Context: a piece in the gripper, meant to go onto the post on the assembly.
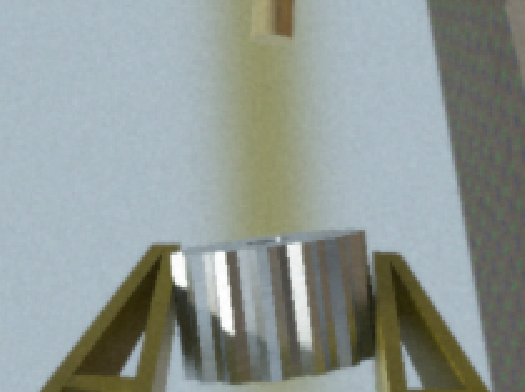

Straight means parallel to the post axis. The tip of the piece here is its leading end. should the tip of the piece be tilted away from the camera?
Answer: yes
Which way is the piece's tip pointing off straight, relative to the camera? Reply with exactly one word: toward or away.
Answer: toward
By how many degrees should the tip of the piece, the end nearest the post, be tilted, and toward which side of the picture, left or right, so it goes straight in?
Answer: 9° to the right
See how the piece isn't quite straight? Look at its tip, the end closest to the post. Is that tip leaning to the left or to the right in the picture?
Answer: Left
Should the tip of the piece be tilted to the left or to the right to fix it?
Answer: The tip should be tilted to the right.
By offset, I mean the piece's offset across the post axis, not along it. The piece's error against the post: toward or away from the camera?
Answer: Away
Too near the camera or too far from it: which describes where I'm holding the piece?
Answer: Too far from it.
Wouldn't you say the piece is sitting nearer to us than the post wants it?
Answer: No
